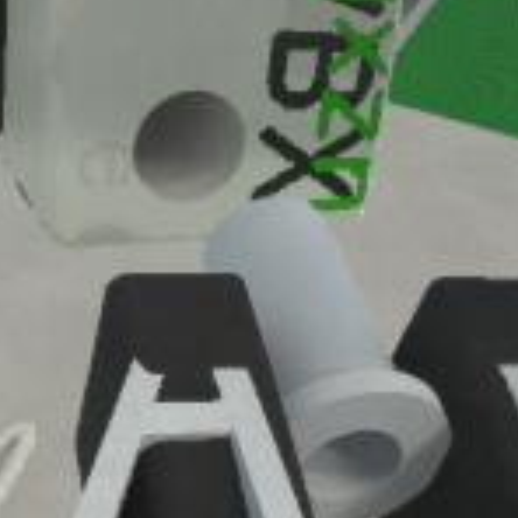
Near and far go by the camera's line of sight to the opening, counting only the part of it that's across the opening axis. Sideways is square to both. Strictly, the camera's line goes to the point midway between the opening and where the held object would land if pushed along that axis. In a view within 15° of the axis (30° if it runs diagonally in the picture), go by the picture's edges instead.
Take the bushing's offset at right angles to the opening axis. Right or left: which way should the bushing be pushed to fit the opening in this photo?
It should be pushed to the right.

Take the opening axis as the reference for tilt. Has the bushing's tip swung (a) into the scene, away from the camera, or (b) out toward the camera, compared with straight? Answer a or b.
b

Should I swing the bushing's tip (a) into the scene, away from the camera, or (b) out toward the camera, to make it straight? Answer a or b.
a

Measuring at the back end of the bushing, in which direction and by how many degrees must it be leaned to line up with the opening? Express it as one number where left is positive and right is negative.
-14°

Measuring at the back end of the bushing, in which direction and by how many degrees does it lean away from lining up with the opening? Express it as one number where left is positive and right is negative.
+14°
